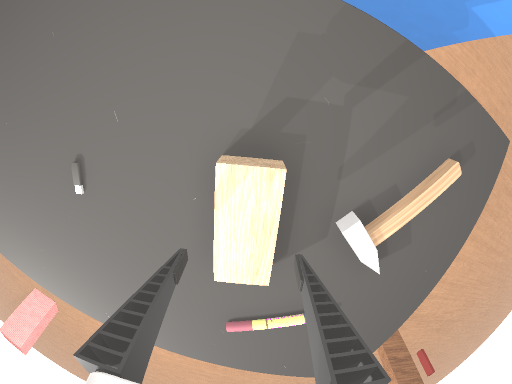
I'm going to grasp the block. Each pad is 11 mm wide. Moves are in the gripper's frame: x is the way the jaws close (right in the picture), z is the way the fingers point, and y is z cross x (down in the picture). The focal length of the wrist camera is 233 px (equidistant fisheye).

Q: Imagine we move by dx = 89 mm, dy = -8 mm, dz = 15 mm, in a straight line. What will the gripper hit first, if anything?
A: Nothing

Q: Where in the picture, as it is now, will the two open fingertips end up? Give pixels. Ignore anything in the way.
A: (293, 242) and (382, 241)

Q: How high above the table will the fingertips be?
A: 60 mm
